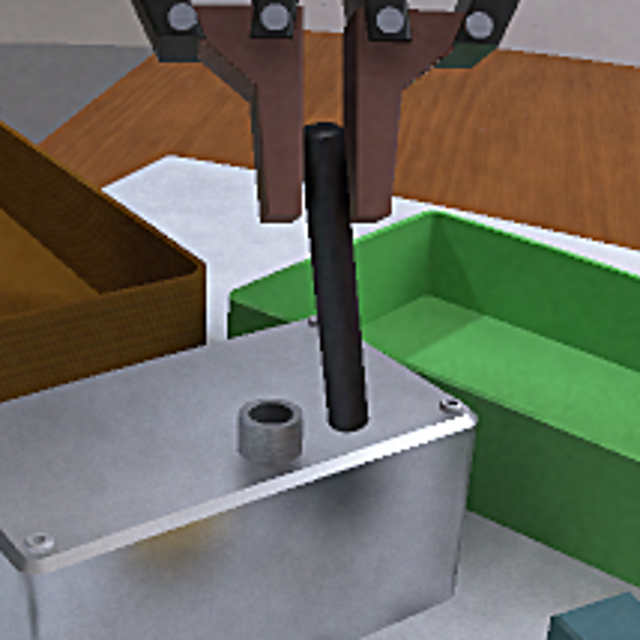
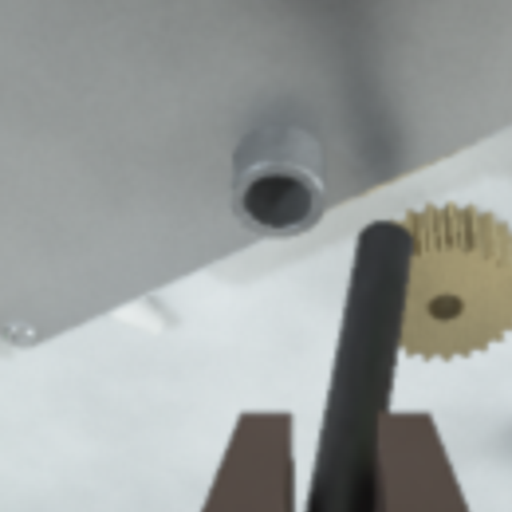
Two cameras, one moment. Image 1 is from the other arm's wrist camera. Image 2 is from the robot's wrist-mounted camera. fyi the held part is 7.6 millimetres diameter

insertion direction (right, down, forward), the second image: [0.02, -0.80, 0.61]
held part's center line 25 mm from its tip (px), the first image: (337, 303)
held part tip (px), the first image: (348, 424)
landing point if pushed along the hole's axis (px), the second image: (385, 237)

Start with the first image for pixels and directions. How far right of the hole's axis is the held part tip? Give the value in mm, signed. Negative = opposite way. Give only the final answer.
15

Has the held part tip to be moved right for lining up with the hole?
no
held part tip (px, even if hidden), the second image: (385, 240)
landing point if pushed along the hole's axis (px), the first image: (348, 426)
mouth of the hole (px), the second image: (277, 203)
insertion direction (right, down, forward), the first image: [-0.07, 0.81, 0.59]
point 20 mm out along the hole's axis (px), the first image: (274, 317)

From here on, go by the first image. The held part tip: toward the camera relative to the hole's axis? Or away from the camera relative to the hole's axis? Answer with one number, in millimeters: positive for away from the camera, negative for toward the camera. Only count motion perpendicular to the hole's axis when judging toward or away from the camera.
-4

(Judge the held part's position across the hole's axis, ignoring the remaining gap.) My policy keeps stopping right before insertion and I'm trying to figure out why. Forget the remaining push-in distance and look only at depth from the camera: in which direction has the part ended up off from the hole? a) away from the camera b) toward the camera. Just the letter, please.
b
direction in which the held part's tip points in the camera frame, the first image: [0.07, 0.80, 0.60]
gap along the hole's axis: 1 mm

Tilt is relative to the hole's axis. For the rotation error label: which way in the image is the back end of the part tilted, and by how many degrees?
Left, 8°
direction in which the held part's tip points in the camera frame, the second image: [0.16, -0.79, 0.60]
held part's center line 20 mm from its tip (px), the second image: (367, 347)
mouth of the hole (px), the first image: (271, 412)
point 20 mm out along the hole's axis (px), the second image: (272, 312)
